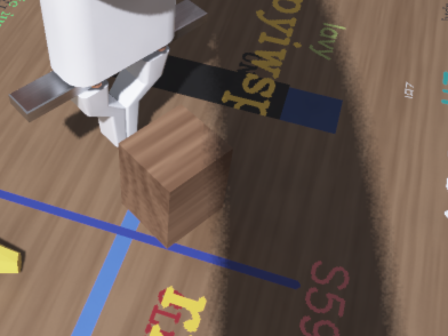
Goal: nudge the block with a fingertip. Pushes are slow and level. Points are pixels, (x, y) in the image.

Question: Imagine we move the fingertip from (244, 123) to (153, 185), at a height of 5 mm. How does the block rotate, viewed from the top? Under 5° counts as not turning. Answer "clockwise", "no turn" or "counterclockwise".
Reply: counterclockwise
